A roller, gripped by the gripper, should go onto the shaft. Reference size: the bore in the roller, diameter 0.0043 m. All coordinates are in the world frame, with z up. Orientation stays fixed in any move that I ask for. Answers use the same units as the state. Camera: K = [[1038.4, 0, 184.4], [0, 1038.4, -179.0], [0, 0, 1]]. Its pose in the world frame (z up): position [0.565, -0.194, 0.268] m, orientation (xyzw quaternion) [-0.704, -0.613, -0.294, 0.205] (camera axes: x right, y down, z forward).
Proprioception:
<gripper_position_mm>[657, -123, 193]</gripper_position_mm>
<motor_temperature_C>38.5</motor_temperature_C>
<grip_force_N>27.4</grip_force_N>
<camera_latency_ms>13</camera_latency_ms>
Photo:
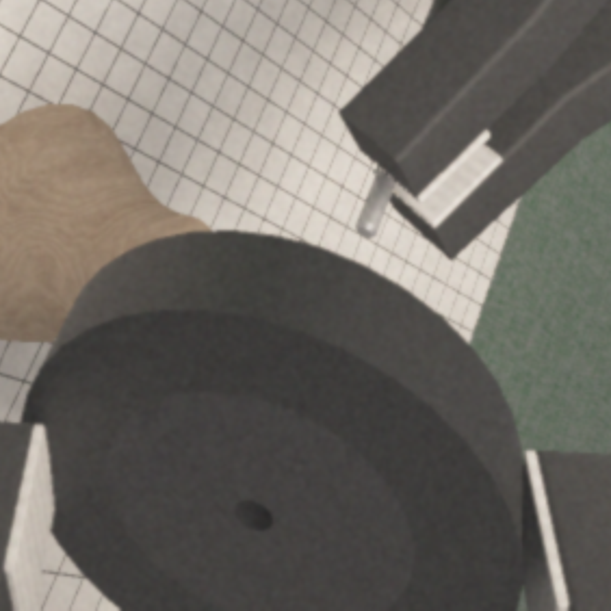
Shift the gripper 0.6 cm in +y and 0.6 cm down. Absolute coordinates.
[657, -117, 187]

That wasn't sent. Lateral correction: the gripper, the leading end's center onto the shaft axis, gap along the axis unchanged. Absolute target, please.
[660, -122, 193]
